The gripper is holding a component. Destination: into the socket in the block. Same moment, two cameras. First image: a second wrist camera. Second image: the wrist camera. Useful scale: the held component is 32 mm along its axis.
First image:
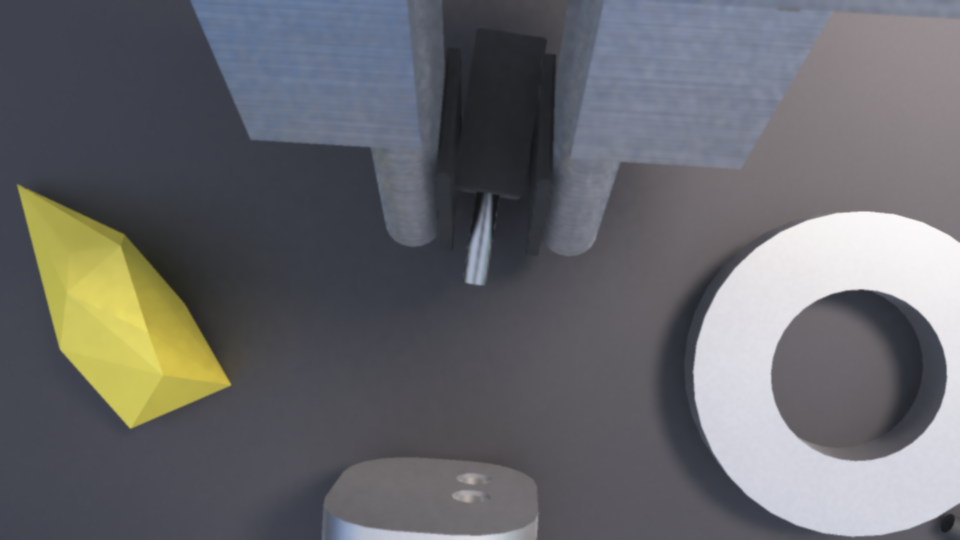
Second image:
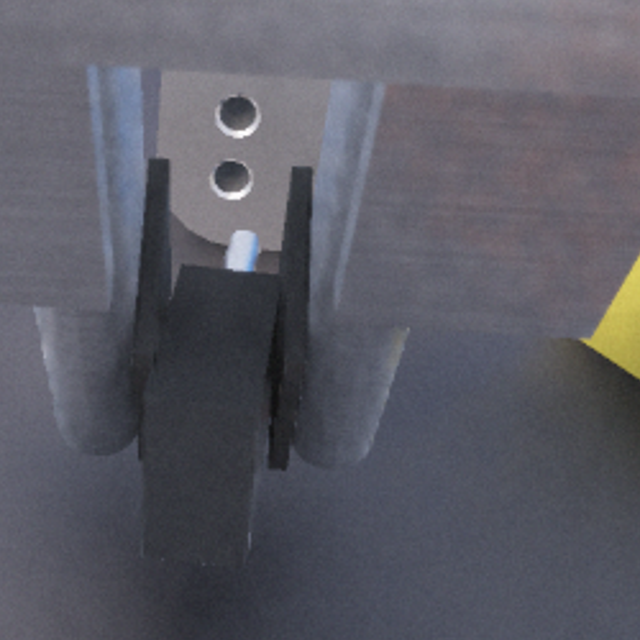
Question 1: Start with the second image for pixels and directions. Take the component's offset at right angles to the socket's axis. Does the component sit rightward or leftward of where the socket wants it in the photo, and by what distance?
Rightward, 1.4 mm
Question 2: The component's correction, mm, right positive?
-1.4 mm
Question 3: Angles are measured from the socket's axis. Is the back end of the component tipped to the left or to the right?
left
